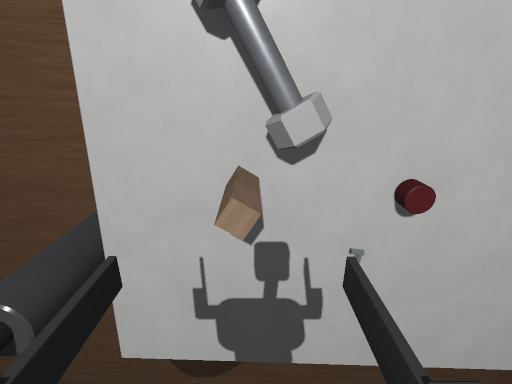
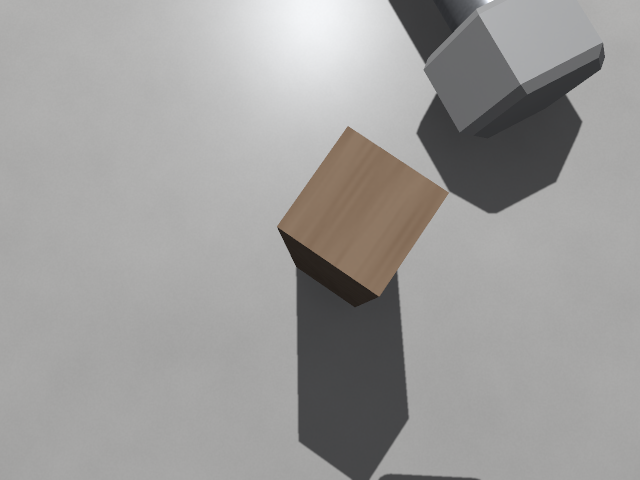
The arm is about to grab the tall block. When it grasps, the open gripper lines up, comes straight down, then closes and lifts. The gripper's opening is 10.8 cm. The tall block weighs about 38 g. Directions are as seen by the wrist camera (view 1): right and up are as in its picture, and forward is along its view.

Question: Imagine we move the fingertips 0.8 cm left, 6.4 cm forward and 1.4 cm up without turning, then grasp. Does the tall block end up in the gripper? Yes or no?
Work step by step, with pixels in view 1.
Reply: Open fingertips: (154, 225) and (303, 226)
Their height above the table: 10.3 cm
Way in: clear.
Between the pads: nothing. They close 1.0 cm short of it.
Answer: No

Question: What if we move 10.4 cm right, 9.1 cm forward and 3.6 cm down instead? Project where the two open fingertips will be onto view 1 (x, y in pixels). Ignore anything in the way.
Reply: (303, 281) and (433, 281)

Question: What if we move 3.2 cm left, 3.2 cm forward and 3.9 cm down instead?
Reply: (95, 319) and (273, 318)
